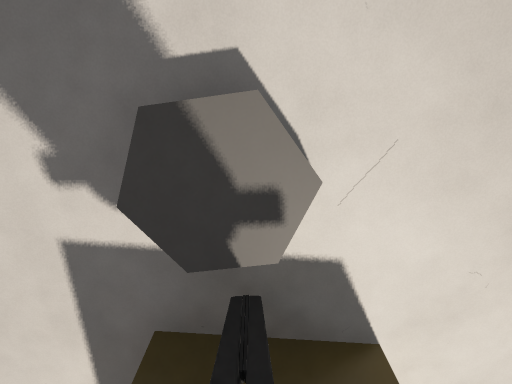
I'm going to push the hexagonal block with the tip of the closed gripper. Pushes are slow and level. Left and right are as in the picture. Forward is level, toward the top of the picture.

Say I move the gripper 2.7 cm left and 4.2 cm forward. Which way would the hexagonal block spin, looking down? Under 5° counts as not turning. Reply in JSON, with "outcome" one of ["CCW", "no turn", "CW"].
{"outcome": "CW"}

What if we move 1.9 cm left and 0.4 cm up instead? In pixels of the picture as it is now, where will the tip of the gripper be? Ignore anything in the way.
(208, 307)

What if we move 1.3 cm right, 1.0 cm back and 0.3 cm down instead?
(270, 309)

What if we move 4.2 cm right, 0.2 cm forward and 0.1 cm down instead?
(327, 297)
